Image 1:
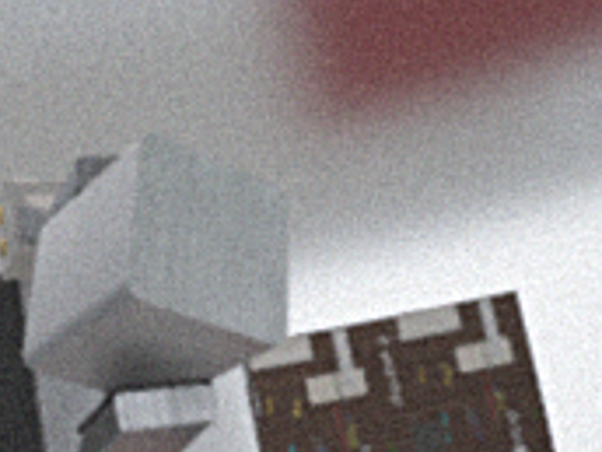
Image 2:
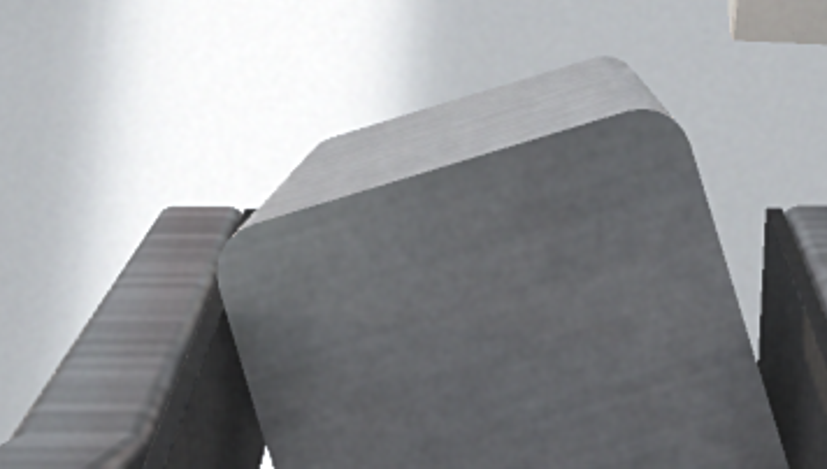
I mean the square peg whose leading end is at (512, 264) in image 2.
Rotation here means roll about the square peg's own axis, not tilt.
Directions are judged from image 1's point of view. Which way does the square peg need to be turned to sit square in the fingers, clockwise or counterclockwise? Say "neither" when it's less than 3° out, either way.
counterclockwise
